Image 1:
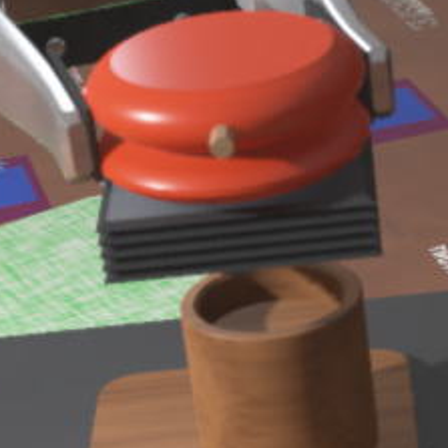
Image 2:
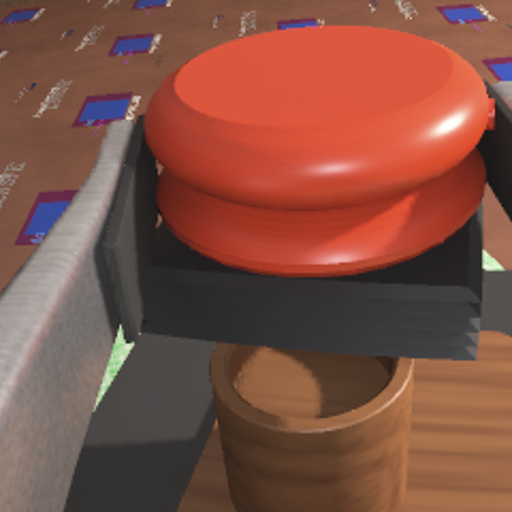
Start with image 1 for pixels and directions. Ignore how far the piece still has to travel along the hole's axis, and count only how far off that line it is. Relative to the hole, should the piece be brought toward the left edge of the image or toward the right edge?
It should be brought toward the right edge.
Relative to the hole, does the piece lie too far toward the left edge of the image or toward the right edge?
It lies too far toward the left edge.
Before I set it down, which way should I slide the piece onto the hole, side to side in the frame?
Right
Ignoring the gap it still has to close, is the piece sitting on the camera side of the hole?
Yes
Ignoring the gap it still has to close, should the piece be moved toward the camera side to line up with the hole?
No
